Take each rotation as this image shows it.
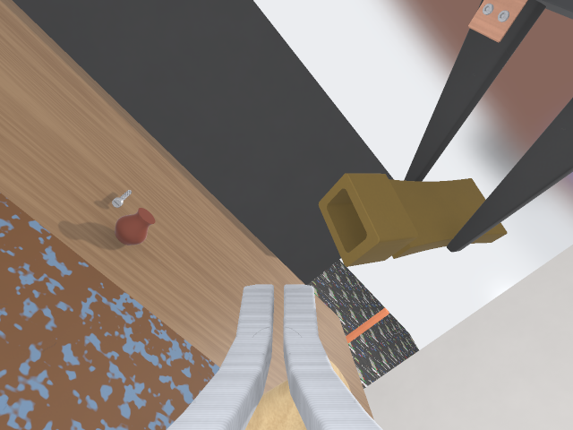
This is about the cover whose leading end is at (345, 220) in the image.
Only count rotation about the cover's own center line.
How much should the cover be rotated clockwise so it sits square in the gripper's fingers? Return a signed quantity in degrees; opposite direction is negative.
-16
